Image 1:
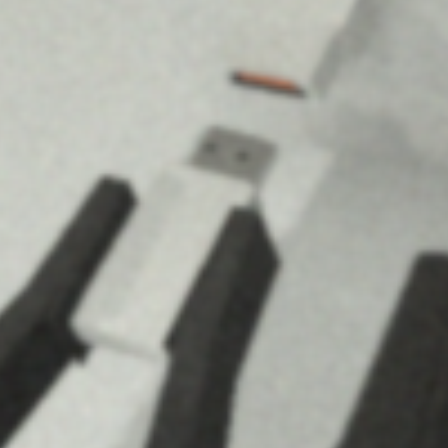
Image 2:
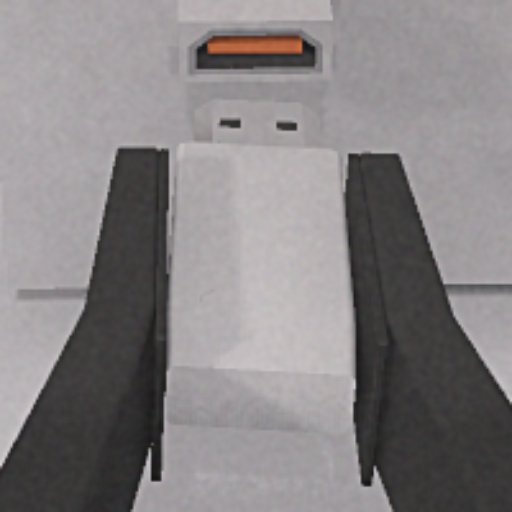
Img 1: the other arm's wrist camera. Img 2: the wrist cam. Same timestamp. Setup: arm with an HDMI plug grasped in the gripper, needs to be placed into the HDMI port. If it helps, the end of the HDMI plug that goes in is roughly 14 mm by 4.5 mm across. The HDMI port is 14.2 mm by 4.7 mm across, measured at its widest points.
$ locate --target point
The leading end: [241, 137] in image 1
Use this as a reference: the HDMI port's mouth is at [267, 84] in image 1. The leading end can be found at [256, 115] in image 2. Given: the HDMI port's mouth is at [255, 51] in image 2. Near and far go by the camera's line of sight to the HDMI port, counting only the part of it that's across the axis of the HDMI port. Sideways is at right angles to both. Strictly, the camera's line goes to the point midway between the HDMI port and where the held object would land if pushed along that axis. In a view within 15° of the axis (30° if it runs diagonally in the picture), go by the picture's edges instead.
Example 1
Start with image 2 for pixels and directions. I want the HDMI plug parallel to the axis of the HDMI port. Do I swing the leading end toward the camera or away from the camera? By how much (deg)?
away, 1°
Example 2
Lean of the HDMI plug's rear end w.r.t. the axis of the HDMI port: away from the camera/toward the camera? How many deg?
away, 1°
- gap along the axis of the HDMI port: 10.3 mm
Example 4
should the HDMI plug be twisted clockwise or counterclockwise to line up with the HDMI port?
counterclockwise
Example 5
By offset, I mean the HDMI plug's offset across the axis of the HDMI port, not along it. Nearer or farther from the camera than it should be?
farther
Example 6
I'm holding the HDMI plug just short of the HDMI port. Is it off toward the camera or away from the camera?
It's off away from the camera.
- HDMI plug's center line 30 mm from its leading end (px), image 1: [151, 296]
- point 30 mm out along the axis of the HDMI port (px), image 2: [268, 233]
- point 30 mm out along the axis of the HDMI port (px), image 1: [187, 236]
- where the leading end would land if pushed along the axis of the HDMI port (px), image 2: [252, 60]
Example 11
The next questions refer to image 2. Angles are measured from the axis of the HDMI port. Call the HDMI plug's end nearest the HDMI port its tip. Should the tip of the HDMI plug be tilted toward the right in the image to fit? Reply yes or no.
no
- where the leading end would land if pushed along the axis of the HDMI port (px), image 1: [267, 87]
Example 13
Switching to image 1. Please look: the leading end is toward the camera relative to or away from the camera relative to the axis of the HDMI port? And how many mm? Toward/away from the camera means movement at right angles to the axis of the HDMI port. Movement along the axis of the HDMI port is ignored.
away, 1.2 mm
